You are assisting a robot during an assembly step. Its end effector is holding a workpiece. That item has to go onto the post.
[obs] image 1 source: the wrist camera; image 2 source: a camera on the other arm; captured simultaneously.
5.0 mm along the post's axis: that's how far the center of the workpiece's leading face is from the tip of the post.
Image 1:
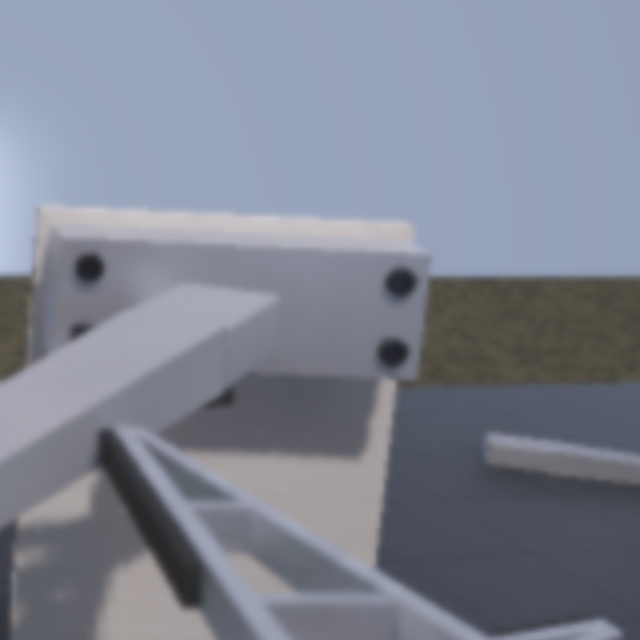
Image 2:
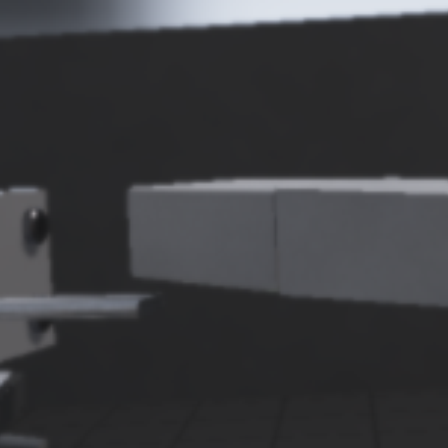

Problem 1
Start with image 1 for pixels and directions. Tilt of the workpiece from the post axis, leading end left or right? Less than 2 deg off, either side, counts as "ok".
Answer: right

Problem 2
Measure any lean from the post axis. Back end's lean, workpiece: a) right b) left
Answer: b

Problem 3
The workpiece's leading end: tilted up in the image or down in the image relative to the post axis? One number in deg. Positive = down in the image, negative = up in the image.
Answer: -1

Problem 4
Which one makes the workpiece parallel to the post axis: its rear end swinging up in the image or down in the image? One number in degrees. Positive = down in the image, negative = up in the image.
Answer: -1

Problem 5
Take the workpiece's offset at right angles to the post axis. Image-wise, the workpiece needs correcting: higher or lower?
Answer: Lower

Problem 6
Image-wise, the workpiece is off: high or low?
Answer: High
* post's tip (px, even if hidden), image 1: (220, 363)
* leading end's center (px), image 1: (228, 318)
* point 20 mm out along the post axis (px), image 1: (254, 399)
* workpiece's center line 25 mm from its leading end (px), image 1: (167, 354)
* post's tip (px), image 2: (151, 305)
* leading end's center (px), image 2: (187, 227)
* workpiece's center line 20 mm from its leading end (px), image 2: (314, 233)
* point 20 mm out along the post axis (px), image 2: (327, 300)
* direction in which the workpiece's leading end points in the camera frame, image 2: [-0.67, -0.02, 0.75]
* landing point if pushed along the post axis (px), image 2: (144, 229)
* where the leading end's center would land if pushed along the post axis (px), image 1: (220, 311)

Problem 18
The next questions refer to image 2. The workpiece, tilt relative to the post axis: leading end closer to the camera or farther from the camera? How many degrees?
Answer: 32 deg farther

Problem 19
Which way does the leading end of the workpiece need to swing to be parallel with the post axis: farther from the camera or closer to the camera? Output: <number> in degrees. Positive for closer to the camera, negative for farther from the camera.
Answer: 32
